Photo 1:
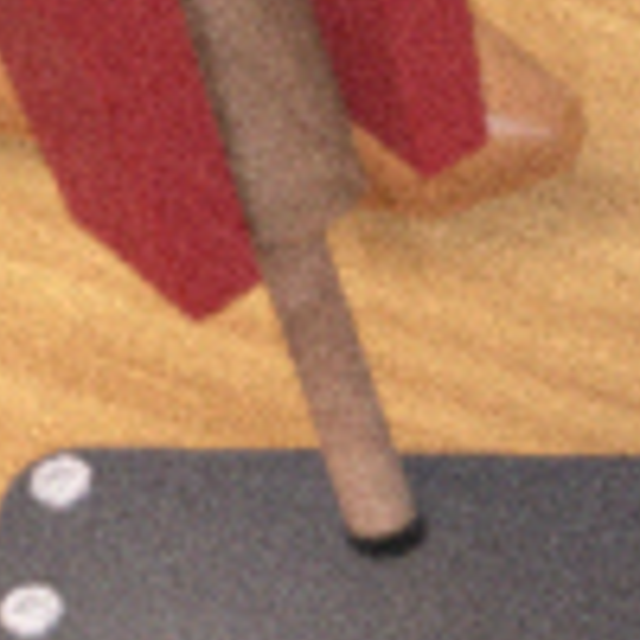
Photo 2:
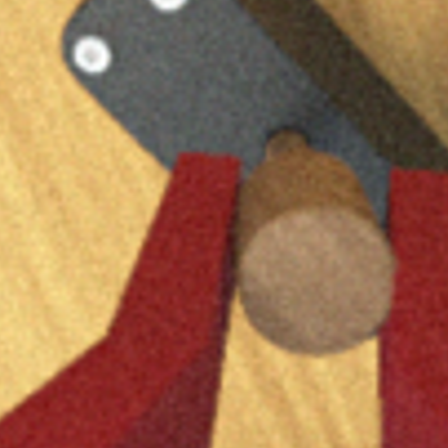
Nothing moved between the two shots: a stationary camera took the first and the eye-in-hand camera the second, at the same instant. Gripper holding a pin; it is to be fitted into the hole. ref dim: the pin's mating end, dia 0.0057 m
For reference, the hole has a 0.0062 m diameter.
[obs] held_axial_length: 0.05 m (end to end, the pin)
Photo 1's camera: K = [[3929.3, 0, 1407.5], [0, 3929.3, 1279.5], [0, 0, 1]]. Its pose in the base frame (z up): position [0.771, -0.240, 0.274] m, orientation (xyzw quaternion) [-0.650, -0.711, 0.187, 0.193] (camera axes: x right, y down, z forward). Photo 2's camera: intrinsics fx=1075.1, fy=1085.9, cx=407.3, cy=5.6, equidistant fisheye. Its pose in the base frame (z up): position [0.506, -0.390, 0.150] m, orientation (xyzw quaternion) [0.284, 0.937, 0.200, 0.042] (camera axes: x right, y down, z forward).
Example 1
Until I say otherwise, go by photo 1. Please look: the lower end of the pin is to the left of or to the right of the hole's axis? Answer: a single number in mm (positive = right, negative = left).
-0.1
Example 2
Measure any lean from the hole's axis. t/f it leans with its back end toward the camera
false
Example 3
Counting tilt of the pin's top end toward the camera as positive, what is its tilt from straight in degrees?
-18.4°
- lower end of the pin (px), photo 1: (382, 519)
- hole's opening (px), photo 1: (386, 528)
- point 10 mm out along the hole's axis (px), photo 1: (362, 444)
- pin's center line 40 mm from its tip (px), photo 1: (227, 62)
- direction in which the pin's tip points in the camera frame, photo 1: [0.12, 0.73, 0.67]
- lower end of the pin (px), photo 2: (287, 151)
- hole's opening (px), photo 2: (287, 149)
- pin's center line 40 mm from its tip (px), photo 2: (310, 250)
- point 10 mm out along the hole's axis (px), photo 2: (282, 190)
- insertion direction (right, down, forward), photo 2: [-0.03, -0.40, 0.92]
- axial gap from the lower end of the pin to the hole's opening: 1.0 mm
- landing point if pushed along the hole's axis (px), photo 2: (287, 147)
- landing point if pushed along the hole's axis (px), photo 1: (385, 527)
